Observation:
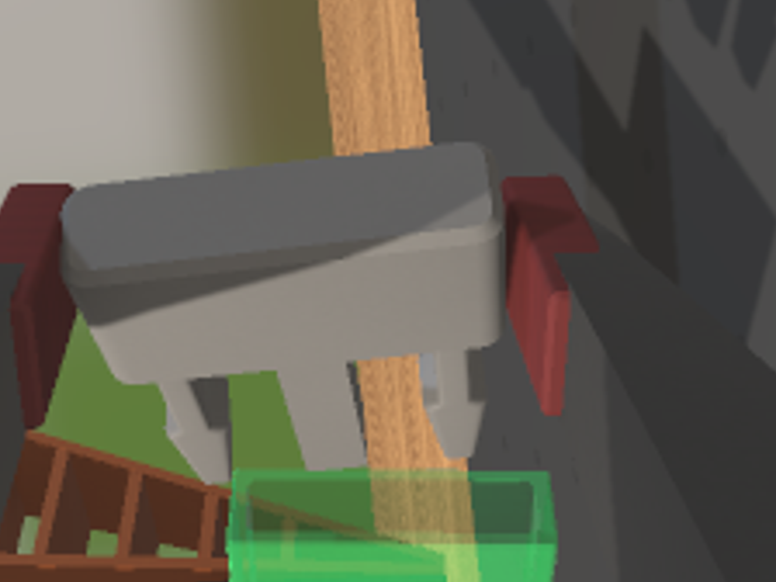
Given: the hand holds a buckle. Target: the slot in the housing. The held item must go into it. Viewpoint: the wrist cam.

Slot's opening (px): (391, 505)
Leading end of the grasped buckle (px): (336, 439)
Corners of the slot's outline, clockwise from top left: (249, 478), (534, 480), (540, 533), (244, 531)
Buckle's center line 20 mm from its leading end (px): (313, 349)
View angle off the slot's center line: 41 degrees
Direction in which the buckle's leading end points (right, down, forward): [0.10, 0.50, 0.86]
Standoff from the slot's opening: 11.1 mm
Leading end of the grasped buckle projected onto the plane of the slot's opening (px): (337, 506)
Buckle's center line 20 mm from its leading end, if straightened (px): (334, 302)

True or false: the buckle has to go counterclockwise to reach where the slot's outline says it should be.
False.

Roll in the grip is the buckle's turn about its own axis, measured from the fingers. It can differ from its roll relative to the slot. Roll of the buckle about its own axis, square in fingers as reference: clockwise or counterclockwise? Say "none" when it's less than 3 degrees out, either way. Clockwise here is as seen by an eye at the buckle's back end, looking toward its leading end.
none

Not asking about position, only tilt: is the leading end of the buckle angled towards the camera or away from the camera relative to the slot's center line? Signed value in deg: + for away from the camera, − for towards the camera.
17

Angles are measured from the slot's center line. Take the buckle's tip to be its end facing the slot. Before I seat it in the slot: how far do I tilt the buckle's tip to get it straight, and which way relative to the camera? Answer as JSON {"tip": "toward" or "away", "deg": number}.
{"tip": "toward", "deg": 17}

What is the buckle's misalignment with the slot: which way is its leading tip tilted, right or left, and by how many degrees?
Right, 6 degrees
